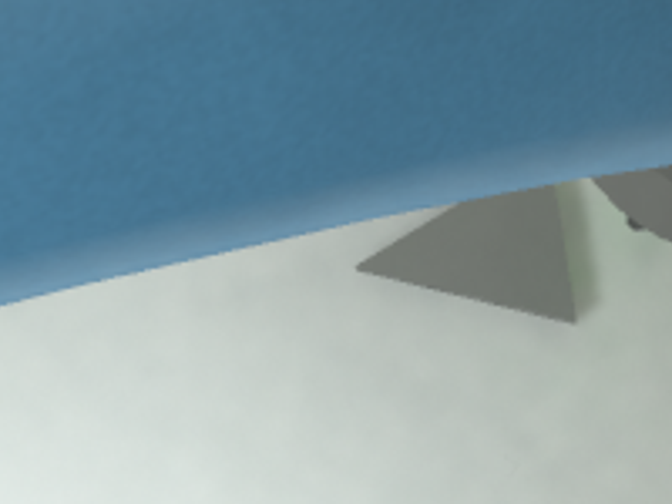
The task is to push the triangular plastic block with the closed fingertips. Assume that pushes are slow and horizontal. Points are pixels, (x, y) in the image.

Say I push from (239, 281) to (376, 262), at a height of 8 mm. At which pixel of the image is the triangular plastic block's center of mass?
(493, 247)

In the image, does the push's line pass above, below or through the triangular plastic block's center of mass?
Through it

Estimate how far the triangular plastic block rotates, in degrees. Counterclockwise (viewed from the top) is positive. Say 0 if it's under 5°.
0
